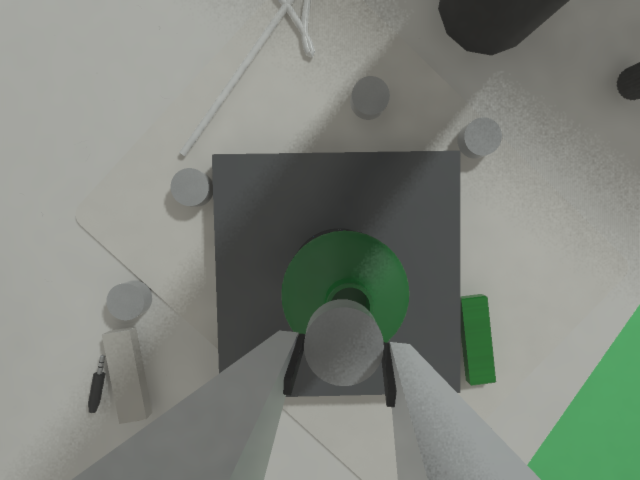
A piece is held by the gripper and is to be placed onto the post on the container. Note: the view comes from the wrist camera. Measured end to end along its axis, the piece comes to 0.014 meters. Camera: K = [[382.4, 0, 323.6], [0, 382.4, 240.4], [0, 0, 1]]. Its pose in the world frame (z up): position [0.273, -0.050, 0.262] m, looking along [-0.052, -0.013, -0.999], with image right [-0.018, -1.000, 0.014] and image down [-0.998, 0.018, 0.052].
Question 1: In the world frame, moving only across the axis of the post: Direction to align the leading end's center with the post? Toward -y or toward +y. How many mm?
-y, 5 mm

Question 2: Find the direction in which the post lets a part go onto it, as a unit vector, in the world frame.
[0.00, 0.00, -1.00]

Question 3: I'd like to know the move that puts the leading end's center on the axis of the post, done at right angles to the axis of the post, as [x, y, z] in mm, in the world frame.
[3.2, -5.3, 0.0]

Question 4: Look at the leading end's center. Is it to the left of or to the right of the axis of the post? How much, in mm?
left, 5 mm

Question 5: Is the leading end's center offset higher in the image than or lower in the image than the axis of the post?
lower

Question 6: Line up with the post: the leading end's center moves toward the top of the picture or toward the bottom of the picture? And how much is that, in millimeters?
up, 3 mm

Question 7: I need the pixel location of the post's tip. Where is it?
(350, 307)

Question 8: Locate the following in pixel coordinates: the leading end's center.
(342, 334)

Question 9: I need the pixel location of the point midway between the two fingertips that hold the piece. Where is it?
(343, 344)

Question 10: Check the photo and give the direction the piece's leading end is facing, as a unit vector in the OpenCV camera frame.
[0.01, -0.05, 1.00]

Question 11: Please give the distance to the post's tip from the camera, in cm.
17.0 cm

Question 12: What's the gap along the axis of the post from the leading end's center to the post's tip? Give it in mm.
Can't tell exactly from nearly end-on: about 23 to 41 mm. A look from the side would settle it.

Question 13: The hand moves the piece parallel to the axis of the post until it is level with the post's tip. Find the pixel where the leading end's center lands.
(338, 315)

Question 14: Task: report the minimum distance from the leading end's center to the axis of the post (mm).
6 mm
